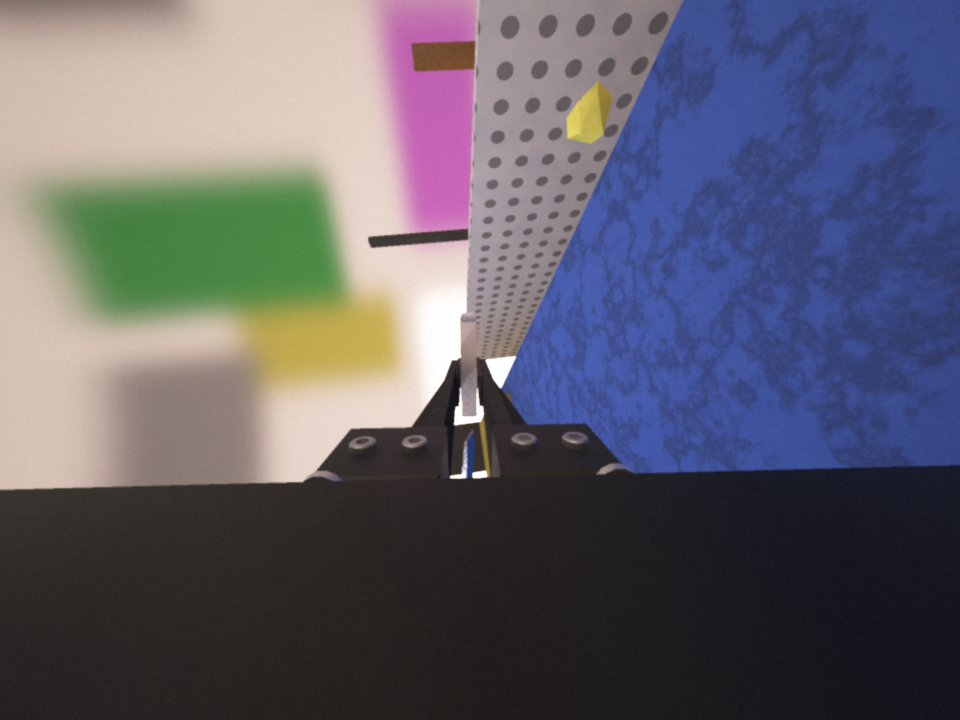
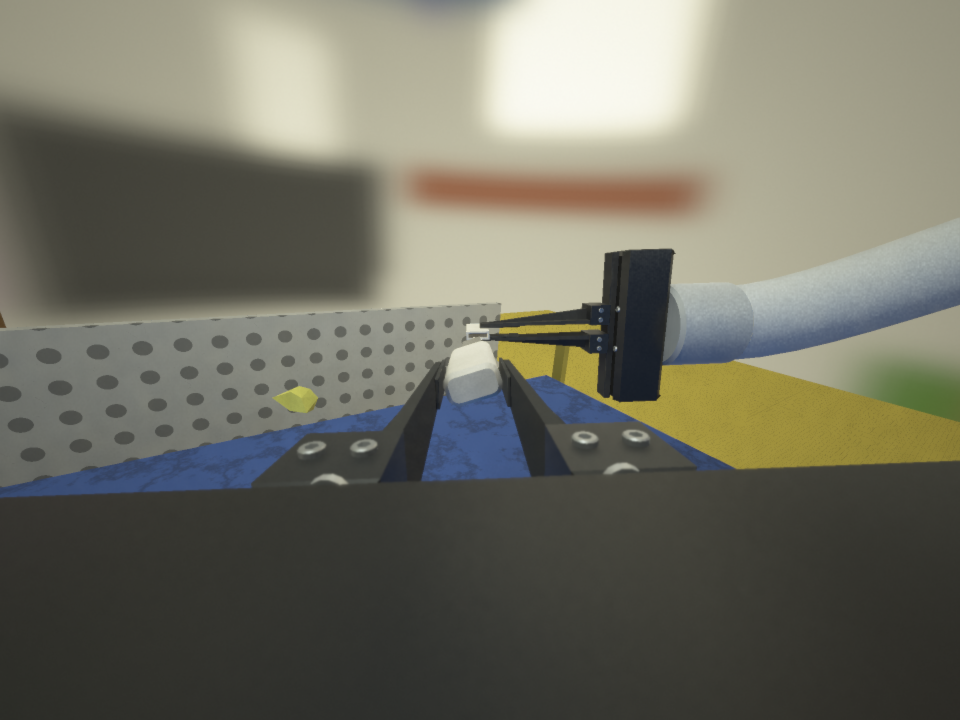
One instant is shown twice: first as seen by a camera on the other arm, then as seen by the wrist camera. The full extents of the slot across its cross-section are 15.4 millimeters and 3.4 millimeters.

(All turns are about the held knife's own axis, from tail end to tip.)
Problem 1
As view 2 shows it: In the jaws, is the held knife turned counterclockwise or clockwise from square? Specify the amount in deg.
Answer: 16° counterclockwise
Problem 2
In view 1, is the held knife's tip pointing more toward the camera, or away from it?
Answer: Toward
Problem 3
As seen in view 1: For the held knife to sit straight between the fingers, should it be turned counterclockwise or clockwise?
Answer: Counterclockwise
